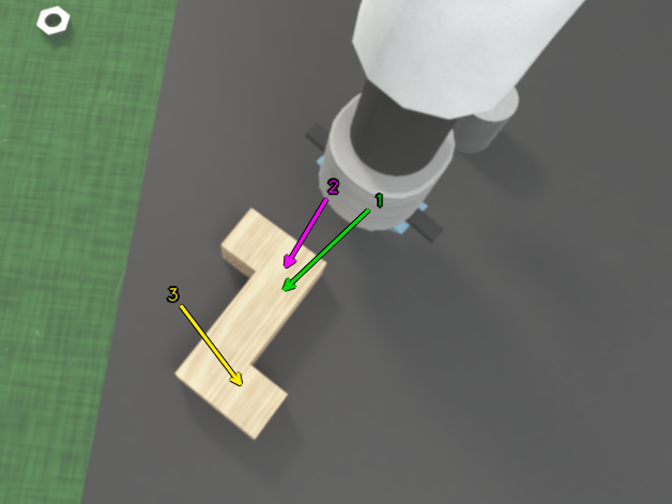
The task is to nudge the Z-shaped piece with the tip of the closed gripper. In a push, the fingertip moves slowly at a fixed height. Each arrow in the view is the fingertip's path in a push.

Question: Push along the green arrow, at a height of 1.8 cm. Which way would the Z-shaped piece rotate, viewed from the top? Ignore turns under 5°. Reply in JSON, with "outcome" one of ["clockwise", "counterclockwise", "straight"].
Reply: {"outcome": "straight"}
